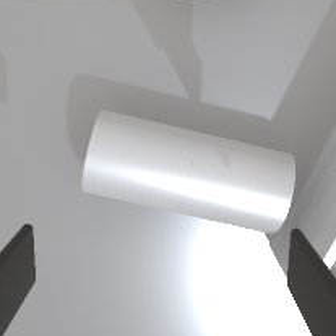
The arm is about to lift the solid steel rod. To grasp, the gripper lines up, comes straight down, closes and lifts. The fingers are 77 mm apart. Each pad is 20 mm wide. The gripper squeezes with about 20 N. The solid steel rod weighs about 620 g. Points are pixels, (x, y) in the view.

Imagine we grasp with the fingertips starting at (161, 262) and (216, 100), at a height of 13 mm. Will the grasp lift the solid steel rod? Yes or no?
Yes
